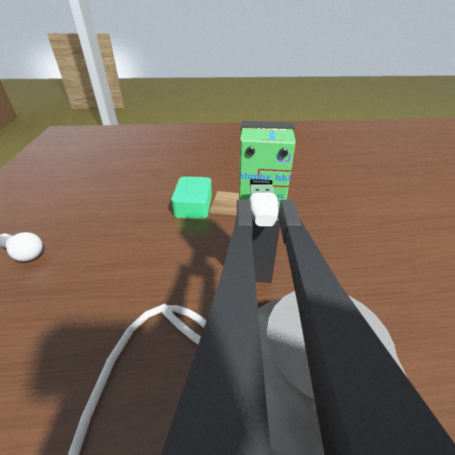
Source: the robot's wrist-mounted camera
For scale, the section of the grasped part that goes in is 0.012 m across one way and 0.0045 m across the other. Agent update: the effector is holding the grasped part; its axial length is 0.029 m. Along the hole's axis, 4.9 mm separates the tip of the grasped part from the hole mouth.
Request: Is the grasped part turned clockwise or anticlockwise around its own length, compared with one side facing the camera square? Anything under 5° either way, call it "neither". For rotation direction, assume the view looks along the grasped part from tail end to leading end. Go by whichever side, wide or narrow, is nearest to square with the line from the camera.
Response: Clockwise
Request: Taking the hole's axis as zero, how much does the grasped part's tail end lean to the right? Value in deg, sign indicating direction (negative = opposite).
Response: 5
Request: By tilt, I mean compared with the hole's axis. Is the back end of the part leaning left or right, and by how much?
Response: Right, 5°
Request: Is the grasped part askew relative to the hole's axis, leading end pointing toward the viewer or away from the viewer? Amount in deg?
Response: 0°
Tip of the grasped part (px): [261, 187]
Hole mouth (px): [261, 183]
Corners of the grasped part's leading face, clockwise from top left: [250, 184], [272, 184], [271, 191], [250, 191]
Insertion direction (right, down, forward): [0.08, -0.62, 0.78]
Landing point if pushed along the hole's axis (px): [261, 183]
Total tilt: 5°
